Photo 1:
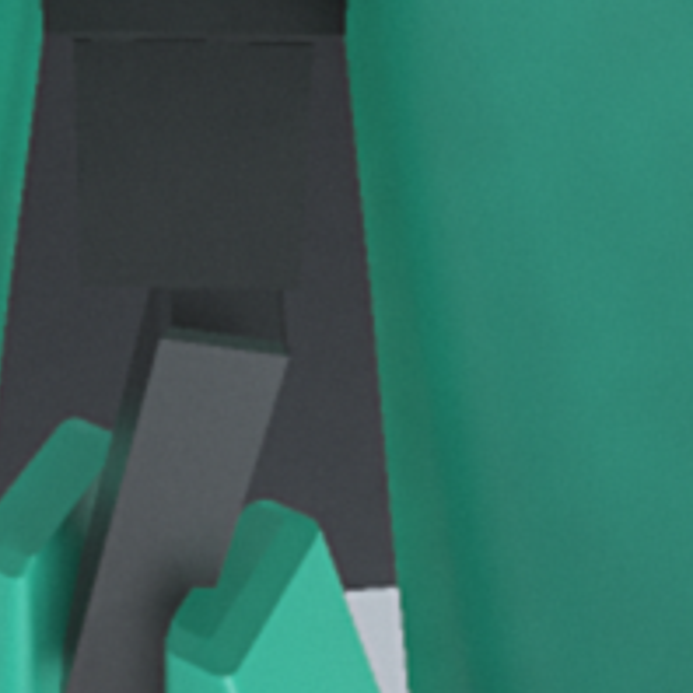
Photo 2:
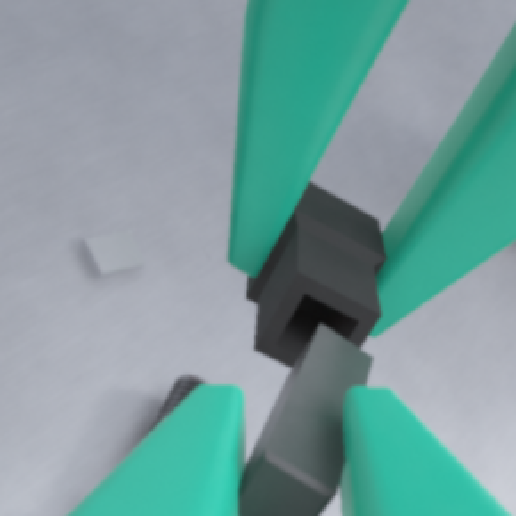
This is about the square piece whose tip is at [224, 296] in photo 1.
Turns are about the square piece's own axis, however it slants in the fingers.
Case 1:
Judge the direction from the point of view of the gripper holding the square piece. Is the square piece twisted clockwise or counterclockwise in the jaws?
Clockwise

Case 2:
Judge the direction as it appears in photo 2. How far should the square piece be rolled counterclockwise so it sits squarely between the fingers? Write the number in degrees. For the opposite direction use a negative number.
30

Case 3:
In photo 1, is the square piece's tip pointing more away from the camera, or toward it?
Toward

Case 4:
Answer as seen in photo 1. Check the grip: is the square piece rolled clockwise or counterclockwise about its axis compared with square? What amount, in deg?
Counterclockwise, 30°

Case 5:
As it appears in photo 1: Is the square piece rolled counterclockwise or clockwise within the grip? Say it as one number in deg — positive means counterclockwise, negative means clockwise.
30
